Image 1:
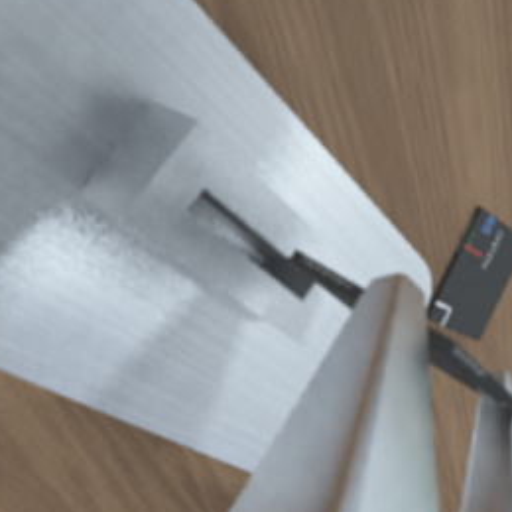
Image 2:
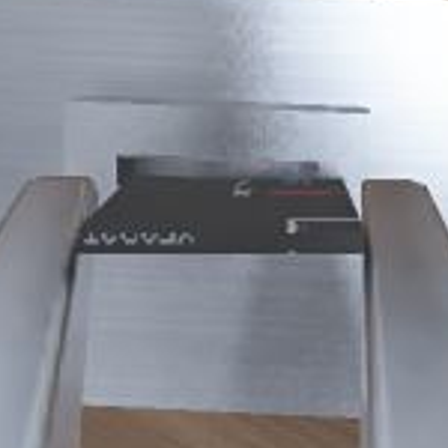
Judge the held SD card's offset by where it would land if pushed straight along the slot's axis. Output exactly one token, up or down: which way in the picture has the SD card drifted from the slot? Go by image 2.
up
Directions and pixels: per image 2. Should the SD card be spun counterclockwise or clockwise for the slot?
Clockwise
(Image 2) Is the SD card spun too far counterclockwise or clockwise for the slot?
Counterclockwise
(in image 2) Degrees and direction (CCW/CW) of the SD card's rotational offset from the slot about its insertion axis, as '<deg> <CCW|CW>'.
2.0 CCW
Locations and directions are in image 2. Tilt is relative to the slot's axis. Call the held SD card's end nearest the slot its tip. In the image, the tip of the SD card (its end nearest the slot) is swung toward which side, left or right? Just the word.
left
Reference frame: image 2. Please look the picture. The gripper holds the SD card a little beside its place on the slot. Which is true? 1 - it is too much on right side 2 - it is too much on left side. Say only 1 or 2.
1
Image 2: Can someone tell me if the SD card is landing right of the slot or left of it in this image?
It's landing right of it.
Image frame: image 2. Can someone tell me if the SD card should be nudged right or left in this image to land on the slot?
It should be nudged left.
